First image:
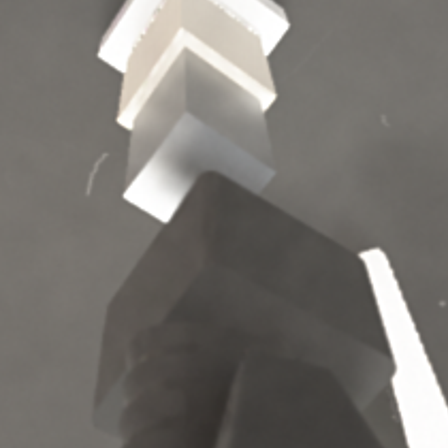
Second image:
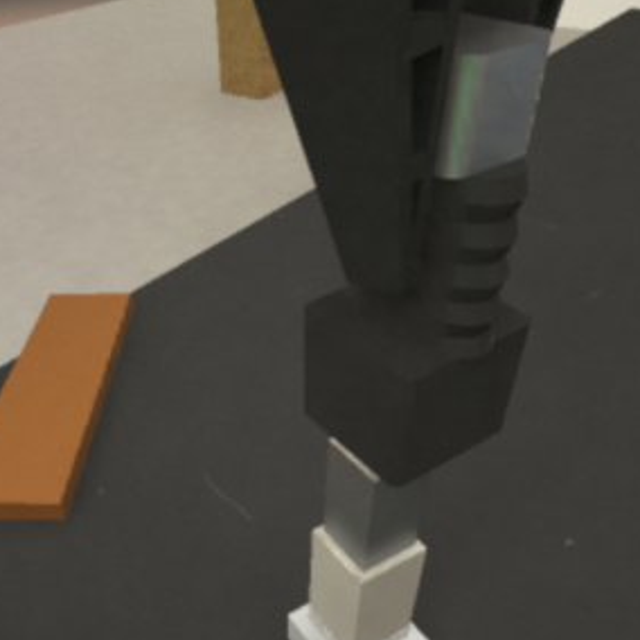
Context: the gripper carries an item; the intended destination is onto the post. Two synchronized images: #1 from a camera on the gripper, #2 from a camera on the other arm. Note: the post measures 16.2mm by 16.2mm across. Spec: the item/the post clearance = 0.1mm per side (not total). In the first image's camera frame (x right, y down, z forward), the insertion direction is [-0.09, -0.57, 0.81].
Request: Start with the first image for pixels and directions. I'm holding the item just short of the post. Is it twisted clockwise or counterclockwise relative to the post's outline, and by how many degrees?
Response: Counterclockwise, 2 degrees.
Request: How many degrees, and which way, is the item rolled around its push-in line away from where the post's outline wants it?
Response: 2° counterclockwise.
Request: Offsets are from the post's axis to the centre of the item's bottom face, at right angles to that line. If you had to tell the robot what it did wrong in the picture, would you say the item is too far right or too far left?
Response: I'd say it's too far right.
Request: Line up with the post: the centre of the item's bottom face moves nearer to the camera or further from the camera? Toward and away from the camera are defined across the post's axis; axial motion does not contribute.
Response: nearer
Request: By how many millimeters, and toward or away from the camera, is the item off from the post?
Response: 8.9 mm away from the camera.
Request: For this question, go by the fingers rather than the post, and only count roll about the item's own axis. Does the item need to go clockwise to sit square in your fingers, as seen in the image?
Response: No
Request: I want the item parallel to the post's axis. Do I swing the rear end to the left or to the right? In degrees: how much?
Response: right, 1 deg
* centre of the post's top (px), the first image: [200, 184]
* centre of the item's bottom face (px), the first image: [236, 288]
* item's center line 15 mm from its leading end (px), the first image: [240, 353]
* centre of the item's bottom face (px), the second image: [400, 419]
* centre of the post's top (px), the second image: [381, 446]
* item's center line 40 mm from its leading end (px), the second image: [427, 213]
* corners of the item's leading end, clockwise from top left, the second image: [299, 410], [404, 360], [506, 429], [394, 492]
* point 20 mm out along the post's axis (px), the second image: [391, 369]
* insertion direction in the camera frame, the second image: [0.04, 0.72, 0.70]
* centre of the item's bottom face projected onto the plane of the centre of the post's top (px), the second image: [391, 477]
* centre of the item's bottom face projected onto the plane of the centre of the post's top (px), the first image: [230, 235]
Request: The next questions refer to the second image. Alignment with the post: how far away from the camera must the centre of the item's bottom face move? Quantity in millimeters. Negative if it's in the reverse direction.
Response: 9.3
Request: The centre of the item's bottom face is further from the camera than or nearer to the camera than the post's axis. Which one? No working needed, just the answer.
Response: nearer
